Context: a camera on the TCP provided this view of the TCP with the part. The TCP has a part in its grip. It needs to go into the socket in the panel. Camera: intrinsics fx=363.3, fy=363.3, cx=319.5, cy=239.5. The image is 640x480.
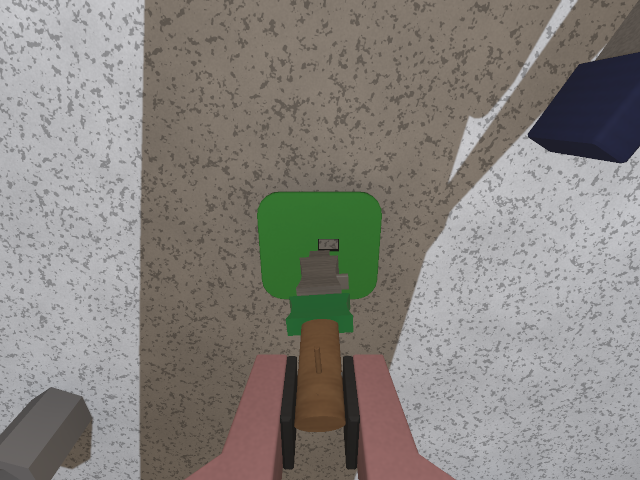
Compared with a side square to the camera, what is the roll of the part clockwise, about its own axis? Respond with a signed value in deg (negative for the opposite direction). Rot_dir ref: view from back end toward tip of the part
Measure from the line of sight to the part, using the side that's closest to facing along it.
-4.2
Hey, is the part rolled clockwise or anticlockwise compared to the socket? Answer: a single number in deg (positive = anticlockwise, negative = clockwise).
4.1
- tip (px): [319, 256]
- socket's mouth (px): [328, 245]
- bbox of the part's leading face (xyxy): [309, 249, 330, 262]
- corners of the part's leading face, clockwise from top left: [309, 250], [329, 249], [330, 261], [310, 262]
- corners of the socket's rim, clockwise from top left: [318, 239], [338, 239], [338, 251], [318, 251]
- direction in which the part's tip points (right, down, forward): [0.00, -0.40, 0.91]
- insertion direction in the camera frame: [0.00, -0.40, 0.91]
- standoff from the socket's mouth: 9.1 mm
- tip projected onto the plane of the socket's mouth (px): [319, 245]
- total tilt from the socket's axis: 0.0°
